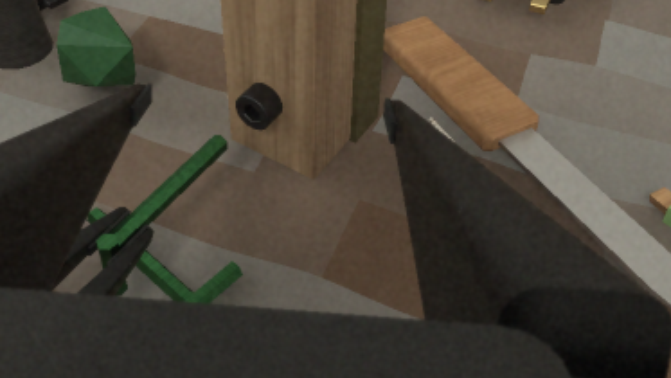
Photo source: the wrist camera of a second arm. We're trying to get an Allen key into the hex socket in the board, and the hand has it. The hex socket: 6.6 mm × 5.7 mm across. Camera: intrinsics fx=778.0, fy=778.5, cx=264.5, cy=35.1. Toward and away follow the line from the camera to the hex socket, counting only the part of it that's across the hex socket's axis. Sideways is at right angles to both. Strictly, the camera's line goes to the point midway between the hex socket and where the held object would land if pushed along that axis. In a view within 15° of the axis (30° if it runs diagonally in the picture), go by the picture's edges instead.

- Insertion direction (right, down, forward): [0.58, -0.50, 0.64]
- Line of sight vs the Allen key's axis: 57 deg
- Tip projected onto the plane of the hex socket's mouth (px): x=251, y=113
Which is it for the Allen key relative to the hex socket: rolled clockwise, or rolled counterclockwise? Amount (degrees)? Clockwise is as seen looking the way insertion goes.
Unclear from this view: probably between 18 deg clockwise and 21 deg counterclockwise. A closer look or another angle would help.
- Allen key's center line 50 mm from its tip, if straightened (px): x=102, y=254
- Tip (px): x=221, y=141
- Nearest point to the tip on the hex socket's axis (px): x=221, y=141
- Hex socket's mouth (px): x=251, y=113
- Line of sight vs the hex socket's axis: 54 deg
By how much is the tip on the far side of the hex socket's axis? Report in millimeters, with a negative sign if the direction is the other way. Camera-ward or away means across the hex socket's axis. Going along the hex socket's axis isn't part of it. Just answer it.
-0.2
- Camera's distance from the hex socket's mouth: 24.5 cm
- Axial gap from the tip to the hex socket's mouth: 15.0 mm
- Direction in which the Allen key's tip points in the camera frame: [0.58, -0.50, 0.64]
